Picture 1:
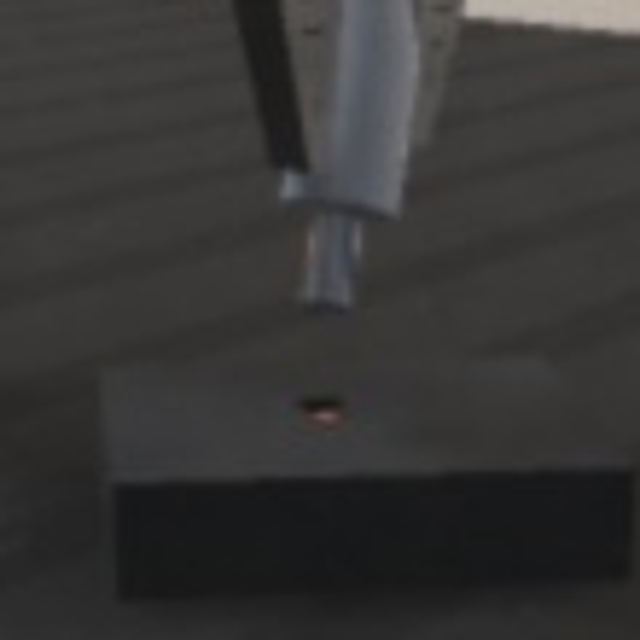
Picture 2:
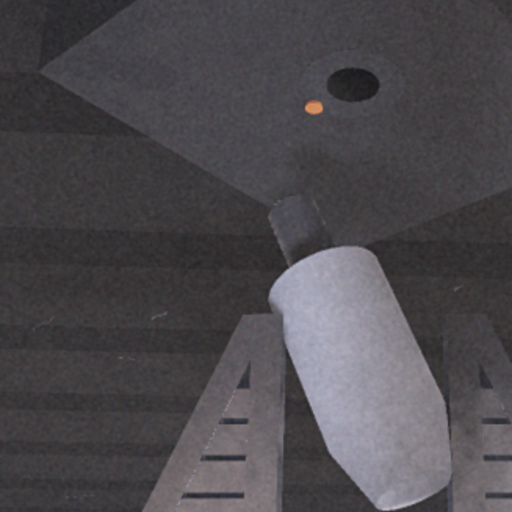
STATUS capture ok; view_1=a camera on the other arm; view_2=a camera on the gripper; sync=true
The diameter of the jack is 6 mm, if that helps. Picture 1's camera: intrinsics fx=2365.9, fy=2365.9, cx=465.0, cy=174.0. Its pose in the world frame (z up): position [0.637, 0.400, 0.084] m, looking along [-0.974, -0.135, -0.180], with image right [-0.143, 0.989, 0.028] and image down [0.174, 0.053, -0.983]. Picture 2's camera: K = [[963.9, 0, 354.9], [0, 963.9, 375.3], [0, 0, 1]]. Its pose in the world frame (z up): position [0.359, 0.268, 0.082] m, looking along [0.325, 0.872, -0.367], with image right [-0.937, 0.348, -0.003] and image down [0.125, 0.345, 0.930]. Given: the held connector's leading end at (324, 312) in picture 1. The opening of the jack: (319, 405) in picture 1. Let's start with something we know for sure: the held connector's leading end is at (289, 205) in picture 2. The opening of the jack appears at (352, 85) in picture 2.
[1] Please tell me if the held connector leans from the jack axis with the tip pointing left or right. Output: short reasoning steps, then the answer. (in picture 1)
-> Tip at (324, 312)
30 mm back along its center line: (363, 38)
If it were straight, that would be at (329, 29)
The difference has a component of 35.2 px right
At about 9.48 px/mm, that's 35.2 / 9.48 = 3.7 mm
Its rear end leans asin(3.7 / 30) = 7° that way, so its tip points left
Answer: Left
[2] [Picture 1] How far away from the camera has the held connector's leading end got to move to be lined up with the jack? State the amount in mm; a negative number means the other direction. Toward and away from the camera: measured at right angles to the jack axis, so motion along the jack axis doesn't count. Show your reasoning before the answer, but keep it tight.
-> Picture 1: tip at (324, 312), jack at (319, 405)
Picture 2: tip at (289, 205), jack at (352, 85)
Let g be the gap along the axis, d the offset away from picture 1's camera, and s the offset to the right in picture 1
s ≈ 0.4 mm
In picture 1 it looks 9.8 mm out along the axis: 0.96 g + 0.28 d = 9.8
In picture 2 it looks -7.0 mm across the axis (right is positive): 0.85 d + 0.53 s = -7.0
Solving: g = 12.7 mm, d = -8.5 mm
Answer: +8.5
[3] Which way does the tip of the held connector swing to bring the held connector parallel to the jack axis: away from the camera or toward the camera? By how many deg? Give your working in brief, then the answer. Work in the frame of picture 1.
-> If it were straight, the held connector would be seen about 76° from end-on
It's seen about 97° from end-on
Its rear end leans 97 - 76 = 21° away from the camera, so its tip points toward the camera
Answer: Away, 21°
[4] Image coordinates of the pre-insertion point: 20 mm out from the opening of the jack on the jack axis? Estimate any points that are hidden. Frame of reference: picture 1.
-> (322, 227)
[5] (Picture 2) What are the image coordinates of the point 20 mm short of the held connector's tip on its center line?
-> (354, 353)
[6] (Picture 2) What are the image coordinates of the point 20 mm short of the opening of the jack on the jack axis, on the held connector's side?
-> (352, 242)
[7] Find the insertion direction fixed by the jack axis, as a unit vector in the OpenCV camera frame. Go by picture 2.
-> [0.00, -0.93, 0.37]
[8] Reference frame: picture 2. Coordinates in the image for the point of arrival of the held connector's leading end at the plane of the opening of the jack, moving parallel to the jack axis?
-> (292, 111)
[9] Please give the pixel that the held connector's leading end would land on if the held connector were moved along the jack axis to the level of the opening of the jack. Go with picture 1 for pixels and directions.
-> (322, 427)
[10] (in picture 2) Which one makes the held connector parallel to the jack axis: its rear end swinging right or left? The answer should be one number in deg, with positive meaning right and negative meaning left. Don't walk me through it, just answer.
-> -21
